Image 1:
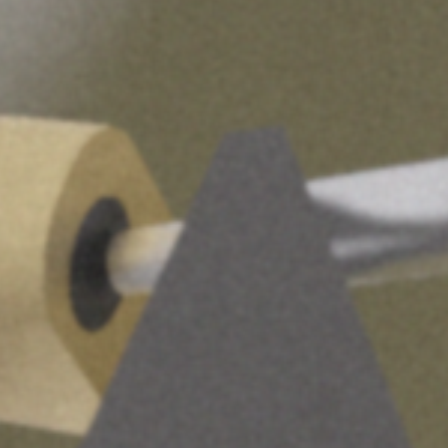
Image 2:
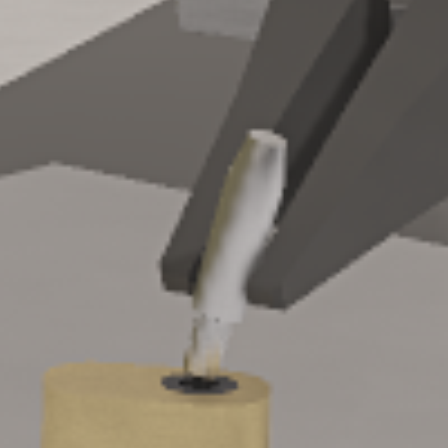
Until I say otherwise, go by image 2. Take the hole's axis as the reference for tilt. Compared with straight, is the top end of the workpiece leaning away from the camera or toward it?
Toward
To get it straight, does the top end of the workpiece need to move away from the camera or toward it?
Away
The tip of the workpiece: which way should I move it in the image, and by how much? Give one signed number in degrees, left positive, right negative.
-14°
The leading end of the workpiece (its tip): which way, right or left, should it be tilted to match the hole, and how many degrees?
Right, 14°
